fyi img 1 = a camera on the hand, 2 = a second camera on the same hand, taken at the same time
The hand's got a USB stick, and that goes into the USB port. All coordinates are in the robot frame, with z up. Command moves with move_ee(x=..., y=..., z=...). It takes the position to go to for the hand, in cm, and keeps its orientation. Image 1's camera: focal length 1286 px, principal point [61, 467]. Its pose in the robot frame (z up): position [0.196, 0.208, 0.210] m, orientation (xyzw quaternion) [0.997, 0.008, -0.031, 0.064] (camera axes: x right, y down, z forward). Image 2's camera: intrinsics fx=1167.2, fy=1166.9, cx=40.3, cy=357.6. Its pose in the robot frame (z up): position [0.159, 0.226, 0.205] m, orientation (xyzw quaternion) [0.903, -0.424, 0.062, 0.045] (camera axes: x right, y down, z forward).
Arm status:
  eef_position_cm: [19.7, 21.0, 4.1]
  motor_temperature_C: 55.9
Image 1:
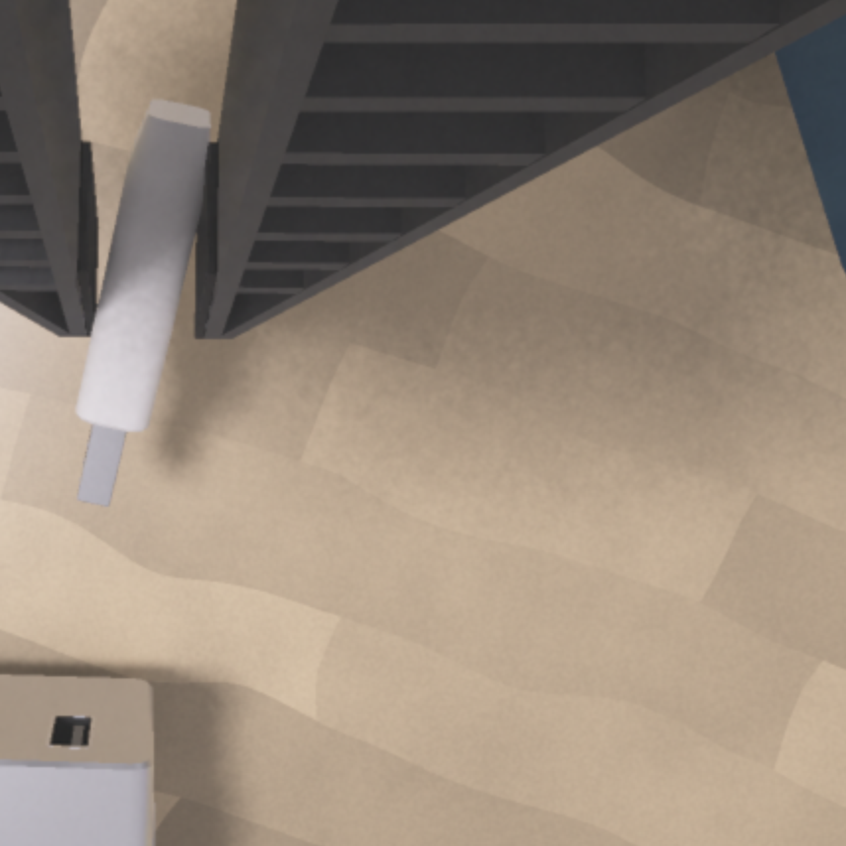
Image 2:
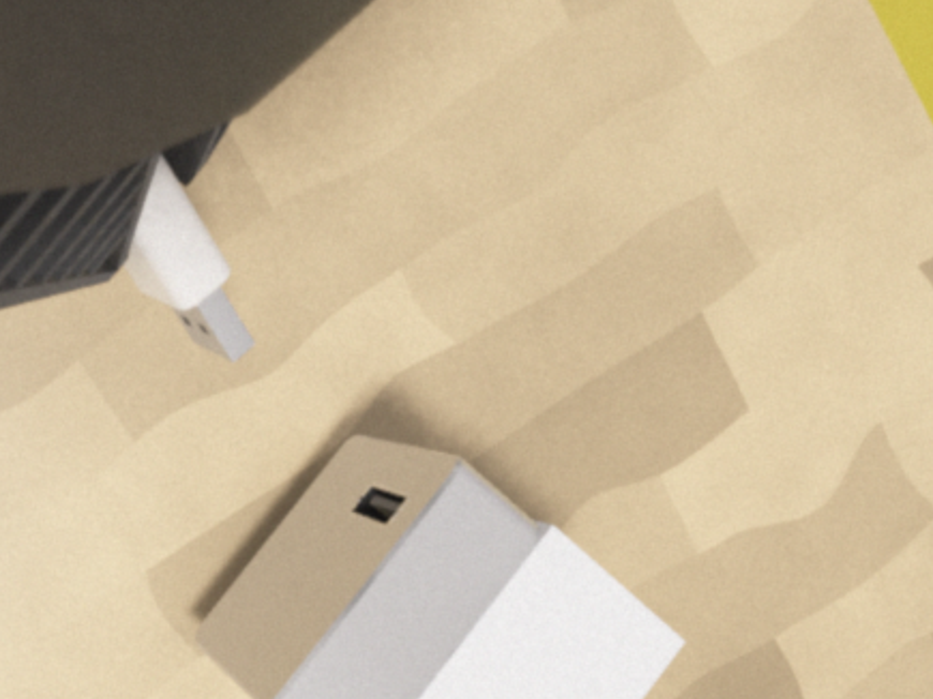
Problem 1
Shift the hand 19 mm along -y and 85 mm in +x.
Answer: move_ee(x=28.2, y=19.1, z=4.1)
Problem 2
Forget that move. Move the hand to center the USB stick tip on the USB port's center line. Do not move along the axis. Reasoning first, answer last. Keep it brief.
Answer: Now at [19.7, 21.0, 4.1]
Move by [-0.3, 0.0, -0.1]
x: 19.7 - 0.3 = 19.4
y: 21.0 + 0.0 = 21.0
z: 4.1 - 0.1 = 4.0
Answer: move_ee(x=19.4, y=21.0, z=4.0)
